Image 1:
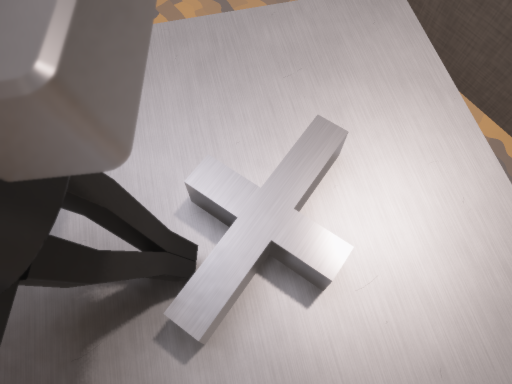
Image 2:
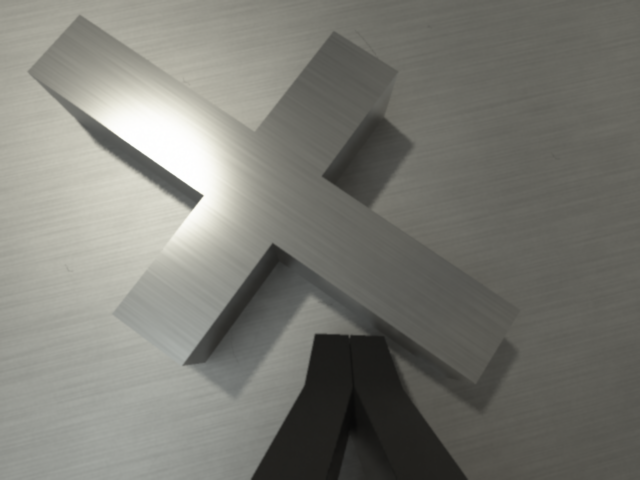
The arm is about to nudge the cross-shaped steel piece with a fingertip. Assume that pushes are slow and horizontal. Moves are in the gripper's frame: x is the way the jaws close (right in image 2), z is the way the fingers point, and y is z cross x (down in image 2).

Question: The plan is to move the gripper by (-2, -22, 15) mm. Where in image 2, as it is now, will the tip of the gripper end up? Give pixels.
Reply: (343, 258)

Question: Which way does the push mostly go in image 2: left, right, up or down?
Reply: up

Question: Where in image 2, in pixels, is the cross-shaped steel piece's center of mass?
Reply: (267, 201)

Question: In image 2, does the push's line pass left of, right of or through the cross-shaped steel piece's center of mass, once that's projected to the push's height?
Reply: Right of it

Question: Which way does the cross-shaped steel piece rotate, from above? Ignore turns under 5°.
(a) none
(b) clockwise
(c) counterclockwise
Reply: c

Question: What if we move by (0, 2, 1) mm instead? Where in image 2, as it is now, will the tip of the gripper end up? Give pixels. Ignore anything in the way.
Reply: (347, 362)

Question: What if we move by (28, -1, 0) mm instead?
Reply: (453, 359)

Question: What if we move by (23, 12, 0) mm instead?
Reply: (427, 395)
